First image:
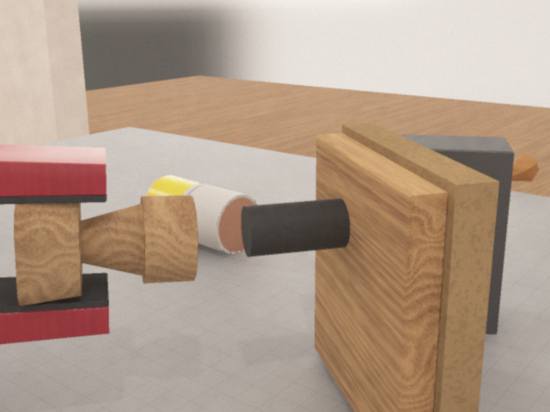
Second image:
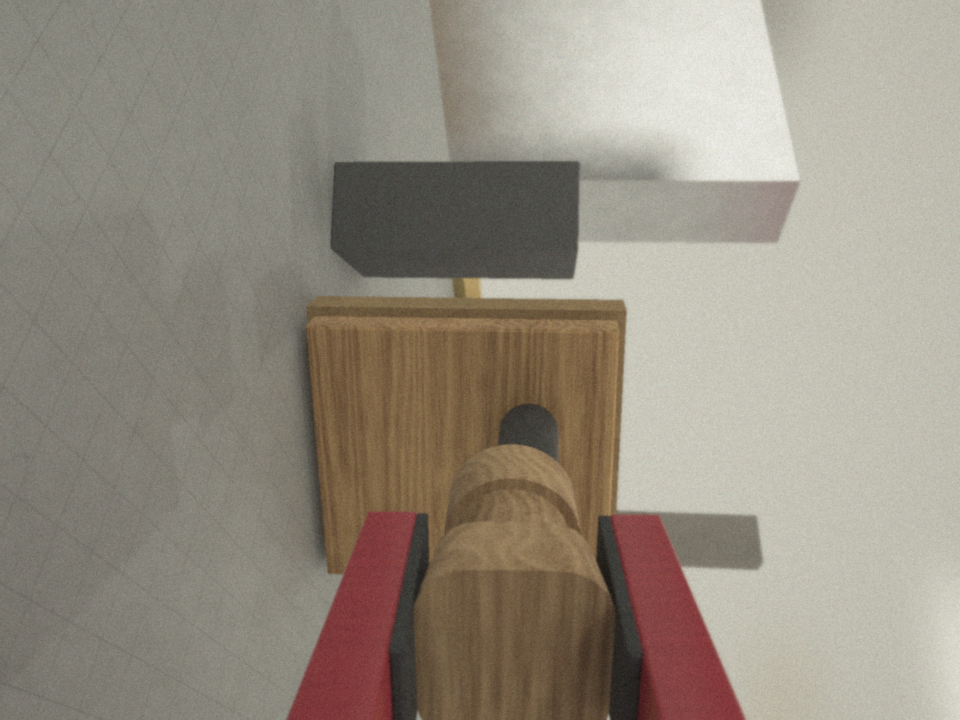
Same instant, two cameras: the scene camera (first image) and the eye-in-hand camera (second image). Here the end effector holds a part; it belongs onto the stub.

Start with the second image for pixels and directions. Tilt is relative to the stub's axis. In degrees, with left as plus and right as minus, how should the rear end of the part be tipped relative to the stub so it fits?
+3°
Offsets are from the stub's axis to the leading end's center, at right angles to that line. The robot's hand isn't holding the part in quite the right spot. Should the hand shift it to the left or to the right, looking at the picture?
It should shift it to the right.
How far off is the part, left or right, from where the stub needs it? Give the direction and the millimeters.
2.7 mm left
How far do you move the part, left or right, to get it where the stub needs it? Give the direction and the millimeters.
2.7 mm right
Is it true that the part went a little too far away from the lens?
No
